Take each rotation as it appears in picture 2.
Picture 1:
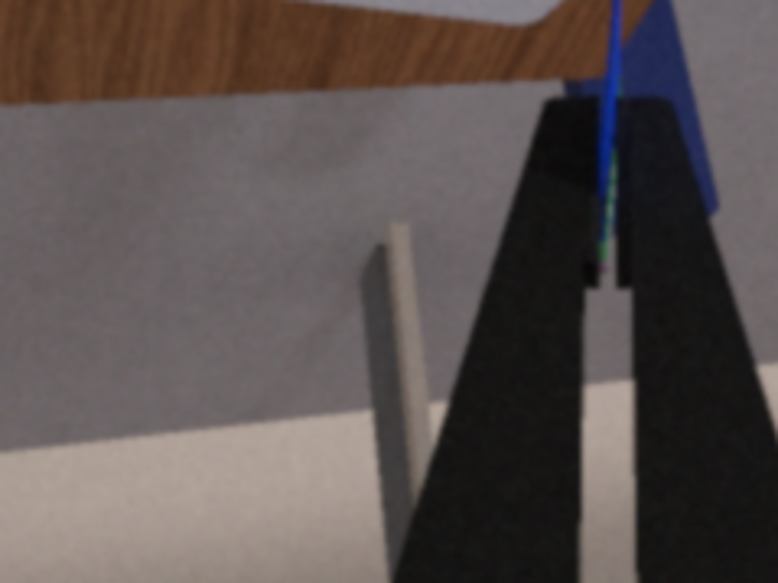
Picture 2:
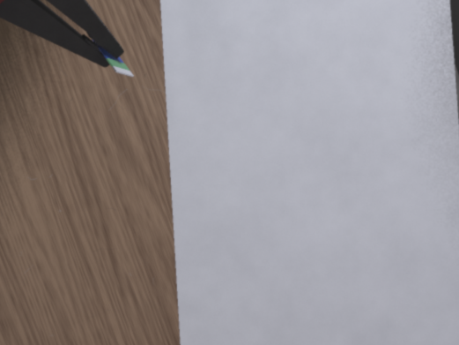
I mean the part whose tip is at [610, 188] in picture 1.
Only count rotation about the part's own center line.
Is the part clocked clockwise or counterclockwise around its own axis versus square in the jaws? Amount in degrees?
counterclockwise, 5°
